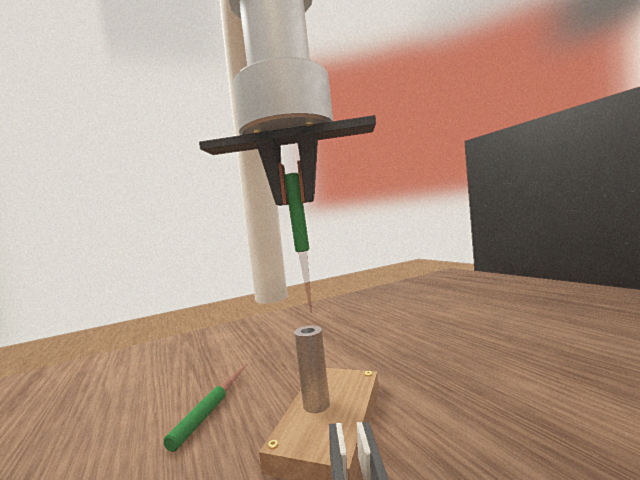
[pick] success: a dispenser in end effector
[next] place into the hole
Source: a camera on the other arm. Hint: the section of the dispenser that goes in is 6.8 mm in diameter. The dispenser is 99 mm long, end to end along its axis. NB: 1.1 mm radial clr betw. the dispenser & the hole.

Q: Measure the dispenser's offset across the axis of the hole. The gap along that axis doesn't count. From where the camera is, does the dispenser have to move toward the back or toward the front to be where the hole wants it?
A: front
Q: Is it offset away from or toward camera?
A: Away
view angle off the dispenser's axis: 73.8°
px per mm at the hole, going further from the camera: 0.6
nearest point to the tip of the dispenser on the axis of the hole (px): [307, 328]
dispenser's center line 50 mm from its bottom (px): [301, 243]
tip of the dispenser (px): [311, 312]
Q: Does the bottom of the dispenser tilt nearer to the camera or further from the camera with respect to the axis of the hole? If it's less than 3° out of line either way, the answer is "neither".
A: neither
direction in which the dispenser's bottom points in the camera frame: [0.14, 0.99, 0.05]
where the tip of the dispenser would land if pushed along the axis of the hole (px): [311, 314]
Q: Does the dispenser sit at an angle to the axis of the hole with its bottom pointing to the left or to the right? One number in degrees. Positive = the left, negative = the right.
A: -1.5
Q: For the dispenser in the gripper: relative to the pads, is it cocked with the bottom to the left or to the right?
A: right
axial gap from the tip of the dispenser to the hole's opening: 1 mm
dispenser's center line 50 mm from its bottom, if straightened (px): [303, 243]
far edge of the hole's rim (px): [307, 328]
